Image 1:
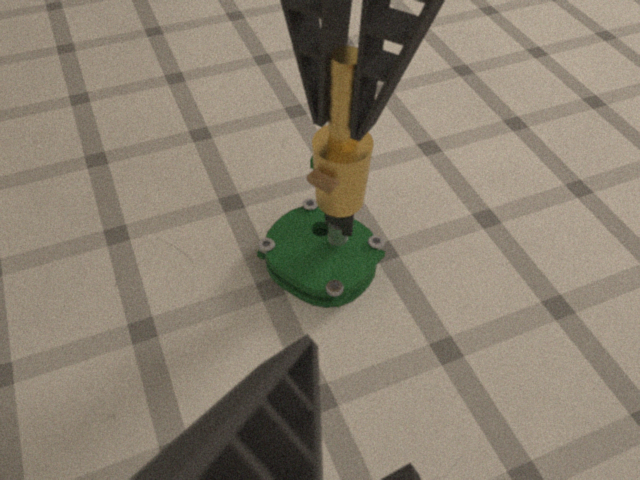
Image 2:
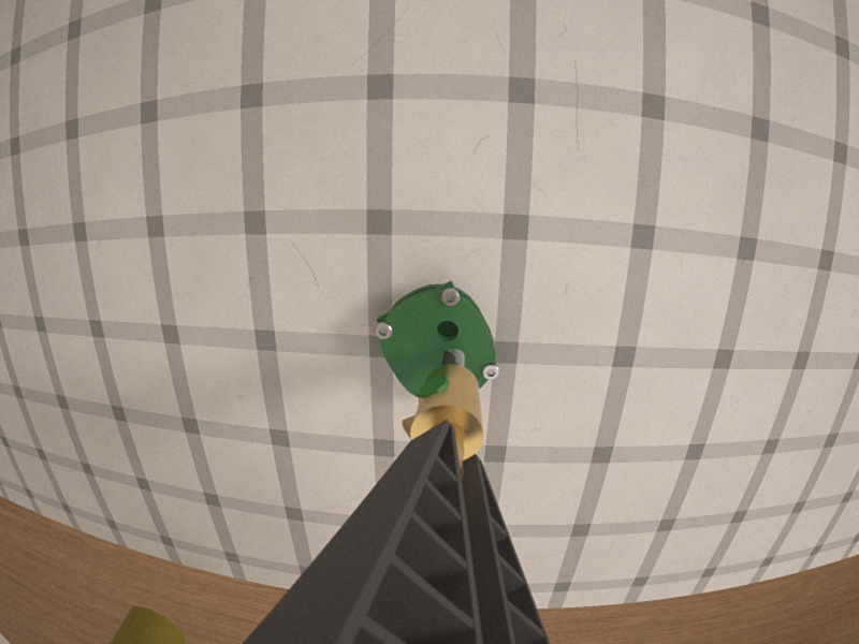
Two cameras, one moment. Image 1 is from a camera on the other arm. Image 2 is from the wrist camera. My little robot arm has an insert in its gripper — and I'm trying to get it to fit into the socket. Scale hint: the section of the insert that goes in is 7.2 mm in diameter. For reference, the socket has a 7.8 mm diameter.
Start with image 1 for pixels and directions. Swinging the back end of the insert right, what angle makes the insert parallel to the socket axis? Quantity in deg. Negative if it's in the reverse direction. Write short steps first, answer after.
Tip at (337, 239)
50 mm back along its center line: (343, 135)
If it were straight, that would be at (345, 133)
The difference has a component of 1.8 px left
At about 3.26 px/mm, that's 1.8 / 3.26 = 0.6 mm
Its back end leans asin(0.6 / 50) = 1° that way, so its tip points right
So: 1
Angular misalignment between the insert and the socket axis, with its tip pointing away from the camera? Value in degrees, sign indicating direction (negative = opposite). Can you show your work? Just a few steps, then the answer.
If it were straight, the insert would be seen about 41° from end-on
It's seen about 39° from end-on
Its back end leans 41 - 39 = 2° closer to the camera, so its tip points farther from the camera
So: 2
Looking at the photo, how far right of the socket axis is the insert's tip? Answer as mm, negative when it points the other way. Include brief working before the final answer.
Tip at (337, 239), socket at (321, 229)
Gap along the axis ≈ 2.4 mm
Pushed straight in, it lands at (337, 243)
Its miss has a component of 16.9 px right
Scale that way ≈ 2.63 px/mm
Offset = 16.9 / 2.63 = 6.4 mm
So: 6.4
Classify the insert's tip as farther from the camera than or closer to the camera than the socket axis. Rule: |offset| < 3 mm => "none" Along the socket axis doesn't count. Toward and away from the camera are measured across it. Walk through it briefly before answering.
Image 1: tip at (337, 239), socket at (321, 229)
Image 2: tip at (454, 357), socket at (447, 331)
Let g be the gap along the axis, d the offset away from image 1's camera, and s the offset to the right in image 1
s ≈ 6.4 mm
In image 1 it looks -3.5 mm out along the axis: 0.66 g + 0.75 d - 0.02 s = -3.5
In image 2 it looks 8.9 mm out along the axis: 0.37 g - 0.85 d + 0.36 s = 8.9
Solving: g = 2.5 mm, d = -6.7 mm
So: Closer
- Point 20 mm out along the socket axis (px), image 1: (322, 191)
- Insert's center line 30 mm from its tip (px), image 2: (450, 401)
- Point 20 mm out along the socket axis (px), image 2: (445, 355)
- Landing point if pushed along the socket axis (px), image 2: (454, 354)
